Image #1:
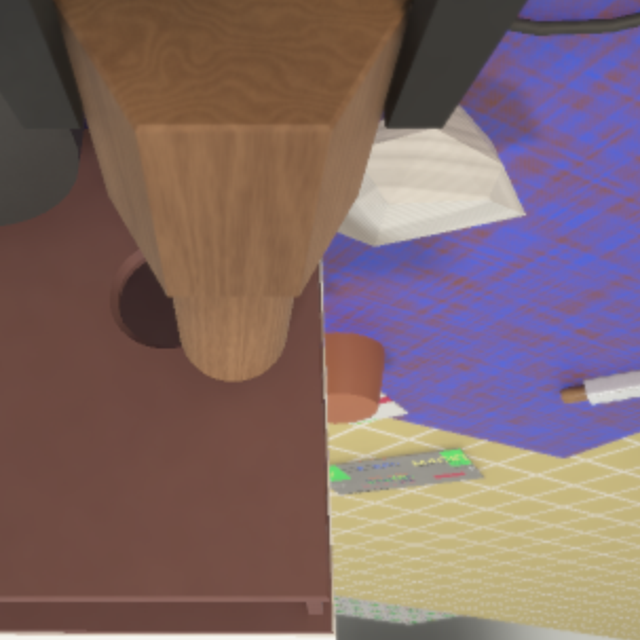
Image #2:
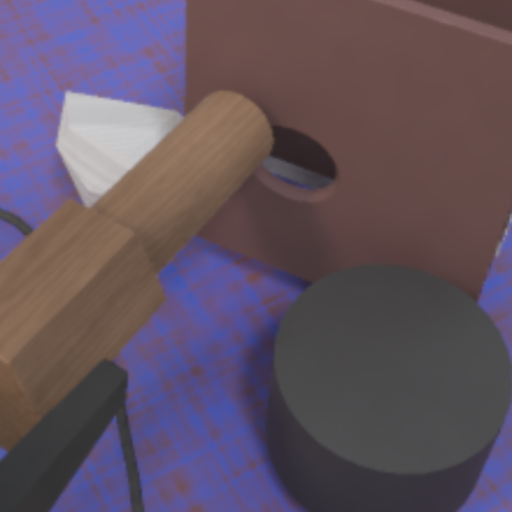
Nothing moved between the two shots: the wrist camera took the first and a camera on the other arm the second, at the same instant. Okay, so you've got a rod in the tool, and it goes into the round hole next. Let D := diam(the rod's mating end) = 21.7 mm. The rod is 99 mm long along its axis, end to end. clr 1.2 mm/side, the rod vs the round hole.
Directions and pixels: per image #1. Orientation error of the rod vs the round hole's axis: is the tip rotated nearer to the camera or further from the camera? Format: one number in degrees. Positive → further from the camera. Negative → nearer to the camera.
10
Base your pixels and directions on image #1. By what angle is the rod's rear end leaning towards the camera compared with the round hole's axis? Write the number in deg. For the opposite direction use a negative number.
10
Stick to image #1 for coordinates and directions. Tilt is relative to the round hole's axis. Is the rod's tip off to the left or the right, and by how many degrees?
The left, 4°
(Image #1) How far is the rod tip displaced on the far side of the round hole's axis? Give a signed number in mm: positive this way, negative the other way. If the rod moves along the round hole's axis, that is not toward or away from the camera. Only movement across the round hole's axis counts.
-16
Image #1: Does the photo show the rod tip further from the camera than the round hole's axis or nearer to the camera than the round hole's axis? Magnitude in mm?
Nearer, 16 mm
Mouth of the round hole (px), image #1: (171, 291)
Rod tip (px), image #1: (233, 329)
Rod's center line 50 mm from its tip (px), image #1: (233, 220)
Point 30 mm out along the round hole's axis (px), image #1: (142, 212)
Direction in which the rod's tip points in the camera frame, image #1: [0.00, 0.38, 0.93]
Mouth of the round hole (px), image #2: (291, 164)
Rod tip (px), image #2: (235, 127)
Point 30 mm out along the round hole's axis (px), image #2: (243, 247)
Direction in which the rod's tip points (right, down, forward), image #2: [0.52, -0.52, 0.68]
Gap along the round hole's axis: 5 mm
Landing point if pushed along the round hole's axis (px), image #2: (243, 115)
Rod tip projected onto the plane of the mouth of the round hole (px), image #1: (236, 339)
